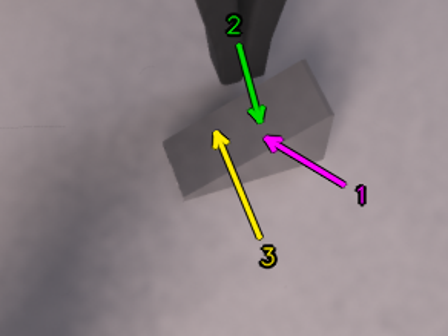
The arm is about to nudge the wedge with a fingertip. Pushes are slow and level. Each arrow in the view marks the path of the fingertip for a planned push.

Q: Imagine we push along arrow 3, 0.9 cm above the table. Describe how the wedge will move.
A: It slides, and turns clockwise by about 50° (seen from above).
